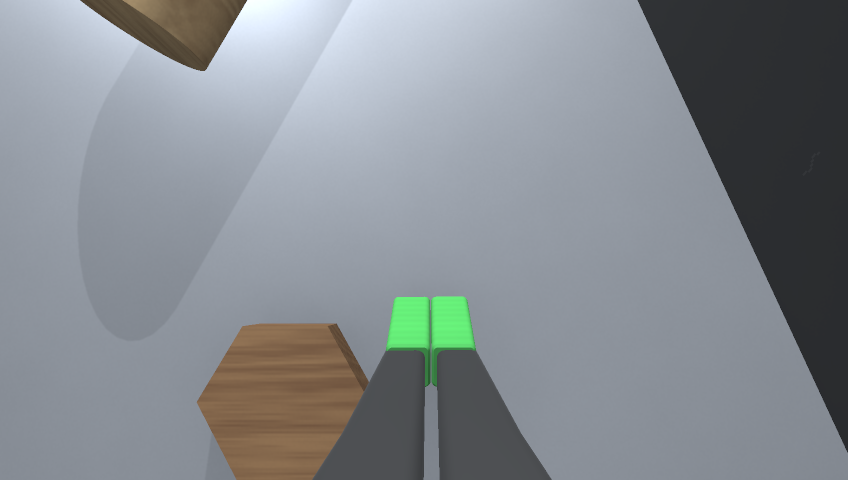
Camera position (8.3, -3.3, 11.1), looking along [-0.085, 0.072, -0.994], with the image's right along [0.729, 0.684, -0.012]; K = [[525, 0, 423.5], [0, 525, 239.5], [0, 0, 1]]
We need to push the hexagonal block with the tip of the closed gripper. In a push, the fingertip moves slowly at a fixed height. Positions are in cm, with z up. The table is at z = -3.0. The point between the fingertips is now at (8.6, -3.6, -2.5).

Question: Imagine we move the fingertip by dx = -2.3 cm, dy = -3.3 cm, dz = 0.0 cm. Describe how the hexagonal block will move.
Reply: It slides, and turns counterclockwise by about 45° (seen from above).

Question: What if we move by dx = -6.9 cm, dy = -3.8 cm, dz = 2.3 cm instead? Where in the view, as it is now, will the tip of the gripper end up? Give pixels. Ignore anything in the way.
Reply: (82, 225)
